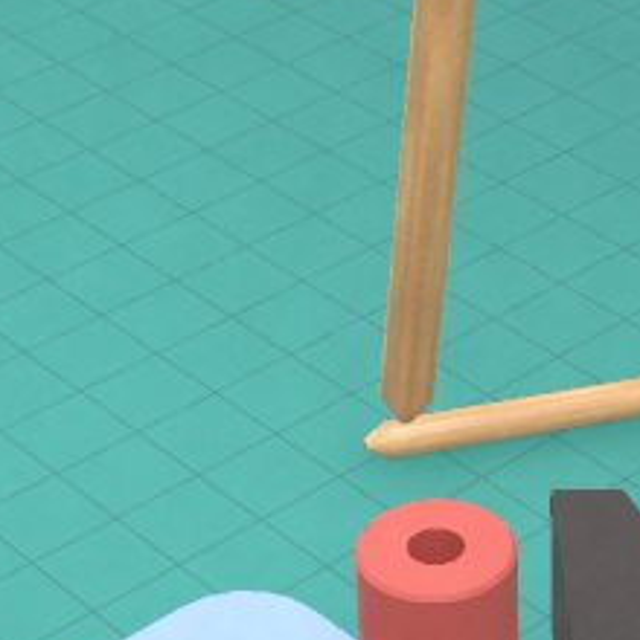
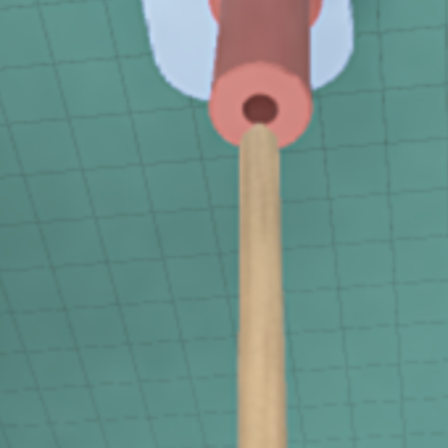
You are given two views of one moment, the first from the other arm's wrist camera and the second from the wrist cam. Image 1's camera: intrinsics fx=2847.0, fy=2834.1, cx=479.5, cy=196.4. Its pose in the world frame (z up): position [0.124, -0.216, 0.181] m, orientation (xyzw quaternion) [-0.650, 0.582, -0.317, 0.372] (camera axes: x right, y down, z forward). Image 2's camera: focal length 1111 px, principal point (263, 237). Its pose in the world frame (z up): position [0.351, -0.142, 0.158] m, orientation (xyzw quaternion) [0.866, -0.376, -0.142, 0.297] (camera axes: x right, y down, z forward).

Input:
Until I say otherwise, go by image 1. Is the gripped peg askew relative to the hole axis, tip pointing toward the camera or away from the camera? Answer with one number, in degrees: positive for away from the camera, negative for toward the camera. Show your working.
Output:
Tip at (404, 419)
30 mm back along its center line: (435, 102)
If it were straight, that would be at (390, 79)
The difference has a component of 20.5 px toward the camera
At about 6.88 px/mm, that's 20.5 / 6.88 = 3.0 mm
Its tail end leans asin(3.0 / 30) = 6° that way, so its tip points away from the camera
Answer: 6

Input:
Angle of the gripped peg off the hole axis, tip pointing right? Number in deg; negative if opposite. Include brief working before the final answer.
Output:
Tip at (404, 419)
30 mm back along its center line: (435, 102)
If it were straight, that would be at (390, 79)
The difference has a component of 43.7 px right
At about 14.1 px/mm, that's 43.7 / 14.1 = 3.1 mm
Its tail end leans asin(3.1 / 30) = 6° that way, so its tip points left
Answer: -6

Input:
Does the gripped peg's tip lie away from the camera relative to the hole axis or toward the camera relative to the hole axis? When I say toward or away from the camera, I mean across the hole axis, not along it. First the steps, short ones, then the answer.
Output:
Image 1: tip at (404, 419), hole at (435, 546)
Image 2: tip at (259, 127), hole at (260, 109)
Let g be the gap along the axis, d the offset away from image 1's camera, and s the offset to the right in image 1
s ≈ -2.0 mm
In image 1 it looks 9.8 mm out along the axis: 0.78 g + 0.62 d = 9.8
In image 2 it looks 2.0 mm out along the axis: 0.53 g - 0.73 d + 0.44 s = 2.0
Solving: g = 10.0 mm, d = 3.3 mm
Answer: away
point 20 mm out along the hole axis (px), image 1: (428, 334)
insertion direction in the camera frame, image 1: [0.02, 0.85, 0.52]
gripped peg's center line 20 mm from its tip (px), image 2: (260, 257)
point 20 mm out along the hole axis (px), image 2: (255, 207)
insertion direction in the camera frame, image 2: [0.02, -0.62, 0.78]
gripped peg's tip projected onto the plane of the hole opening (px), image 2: (261, 82)
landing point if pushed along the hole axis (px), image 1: (409, 521)
